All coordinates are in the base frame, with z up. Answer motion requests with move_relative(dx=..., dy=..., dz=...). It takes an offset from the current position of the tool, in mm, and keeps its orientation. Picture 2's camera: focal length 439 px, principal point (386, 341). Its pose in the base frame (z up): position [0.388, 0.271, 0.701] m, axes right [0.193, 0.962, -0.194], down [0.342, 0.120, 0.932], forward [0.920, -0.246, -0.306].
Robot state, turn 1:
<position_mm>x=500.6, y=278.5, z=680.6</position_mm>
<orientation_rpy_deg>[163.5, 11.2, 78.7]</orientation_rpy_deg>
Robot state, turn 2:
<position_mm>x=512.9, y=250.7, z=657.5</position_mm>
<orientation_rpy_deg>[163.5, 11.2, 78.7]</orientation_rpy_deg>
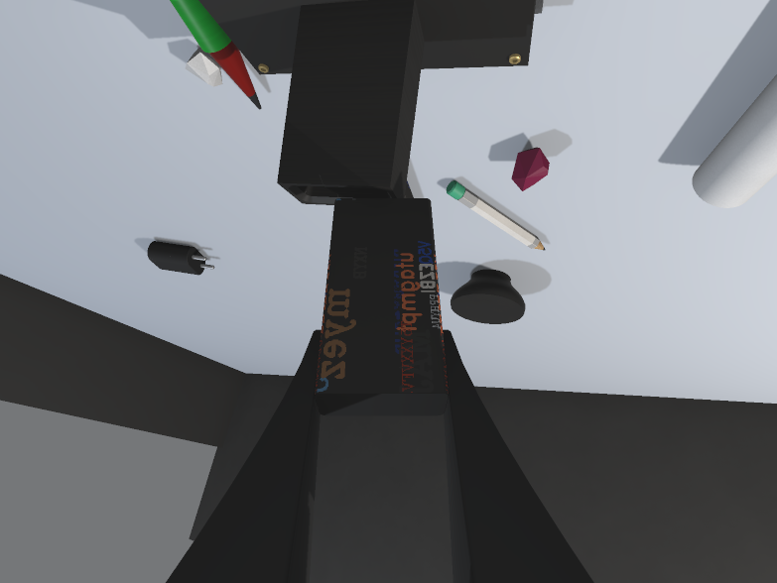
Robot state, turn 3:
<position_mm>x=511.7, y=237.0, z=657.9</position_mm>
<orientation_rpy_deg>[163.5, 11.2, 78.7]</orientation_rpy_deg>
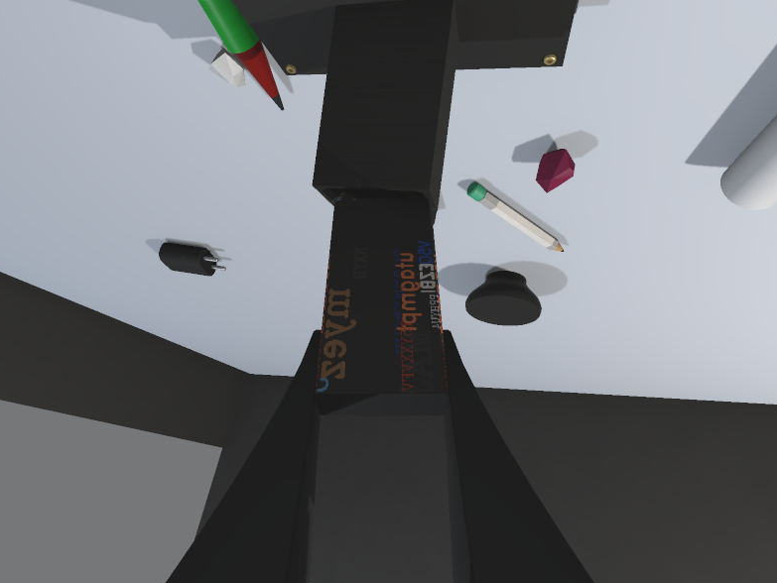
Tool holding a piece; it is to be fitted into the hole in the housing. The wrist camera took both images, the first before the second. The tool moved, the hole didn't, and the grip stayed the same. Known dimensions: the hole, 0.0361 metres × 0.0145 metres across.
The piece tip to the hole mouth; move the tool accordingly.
move_relative(dx=-0.4, dy=-3.6, dz=-6.1)

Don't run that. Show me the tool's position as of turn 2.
x=512.9, y=250.7, z=657.5
